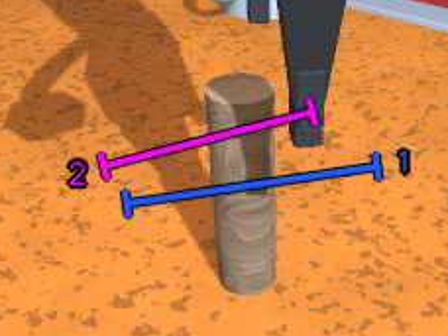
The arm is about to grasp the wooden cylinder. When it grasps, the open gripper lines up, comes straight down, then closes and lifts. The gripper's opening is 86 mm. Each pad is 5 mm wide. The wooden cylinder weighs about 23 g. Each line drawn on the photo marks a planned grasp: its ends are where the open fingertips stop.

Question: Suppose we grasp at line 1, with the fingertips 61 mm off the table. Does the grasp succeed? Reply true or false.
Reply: false
